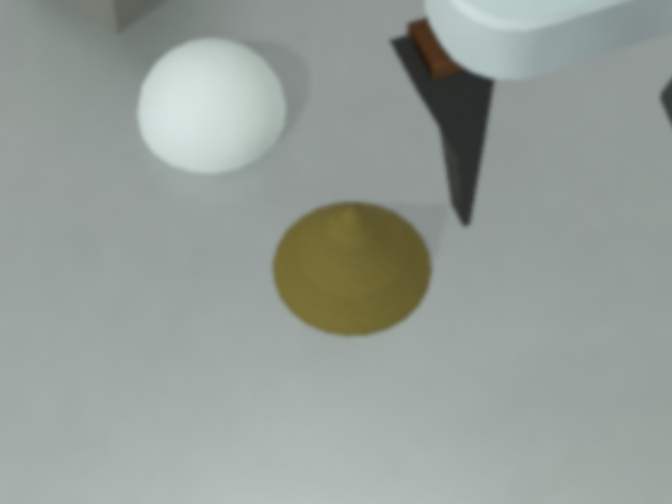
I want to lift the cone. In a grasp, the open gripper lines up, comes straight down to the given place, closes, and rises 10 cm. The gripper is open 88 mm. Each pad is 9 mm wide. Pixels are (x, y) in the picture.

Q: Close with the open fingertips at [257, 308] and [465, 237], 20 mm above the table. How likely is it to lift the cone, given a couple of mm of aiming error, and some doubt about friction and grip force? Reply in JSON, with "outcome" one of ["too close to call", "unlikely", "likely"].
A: {"outcome": "unlikely"}
